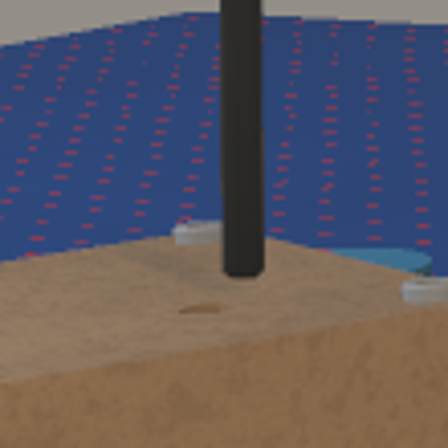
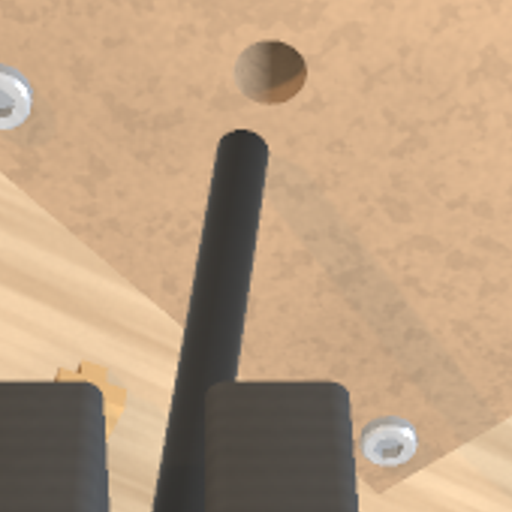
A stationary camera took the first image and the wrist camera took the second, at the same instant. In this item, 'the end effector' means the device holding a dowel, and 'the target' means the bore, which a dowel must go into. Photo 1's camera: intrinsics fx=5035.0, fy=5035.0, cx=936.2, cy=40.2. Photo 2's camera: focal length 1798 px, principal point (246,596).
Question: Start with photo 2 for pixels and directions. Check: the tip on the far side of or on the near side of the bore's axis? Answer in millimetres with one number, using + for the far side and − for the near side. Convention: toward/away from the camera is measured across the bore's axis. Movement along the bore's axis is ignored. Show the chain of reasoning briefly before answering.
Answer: Photo 2: tip at (243,147), bore at (270,72)
Photo 1: tip at (243,276), bore at (209,308)
Let g be the gap along the axis, d the offset away from photo 2's camera, and s the offset to the right in photo 2
s ≈ -2.0 mm
In photo 2 it looks 5.7 mm out along the axis: 0.54 g + 0.84 d + 0.01 s = 5.7
In photo 1 it looks 2.8 mm out along the axis: 0.98 g + 0.17 d + 0.05 s = 2.8
Solving: g = 2.0 mm, d = 5.5 mm
=> 5.5
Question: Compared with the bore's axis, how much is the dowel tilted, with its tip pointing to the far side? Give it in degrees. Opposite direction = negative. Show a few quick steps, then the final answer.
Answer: Tip at (243,147)
30 mm back along its center line: (203,393)
If it were straight, that would be at (237,404)
The difference has a component of 9.5 px to the near side
At about 10.83 px/mm, that's 9.5 / 10.83 = 0.9 mm
Its tail end leans asin(0.9 / 30) = 2° that way, so its tip points to the far side
=> 2
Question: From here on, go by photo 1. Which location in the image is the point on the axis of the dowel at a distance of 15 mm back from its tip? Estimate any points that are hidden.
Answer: (242,126)
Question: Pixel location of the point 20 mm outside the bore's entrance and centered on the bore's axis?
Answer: (194,104)
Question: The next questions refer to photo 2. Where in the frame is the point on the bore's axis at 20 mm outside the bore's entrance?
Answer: (268,231)
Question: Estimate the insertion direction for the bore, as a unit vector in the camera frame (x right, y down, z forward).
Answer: [0.01, -0.75, 0.66]
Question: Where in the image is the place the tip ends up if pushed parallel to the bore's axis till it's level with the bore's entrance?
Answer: (244,132)
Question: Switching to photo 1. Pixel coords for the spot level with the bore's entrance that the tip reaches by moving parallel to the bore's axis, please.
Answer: (244,297)
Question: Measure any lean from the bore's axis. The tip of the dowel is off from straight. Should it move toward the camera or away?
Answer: toward
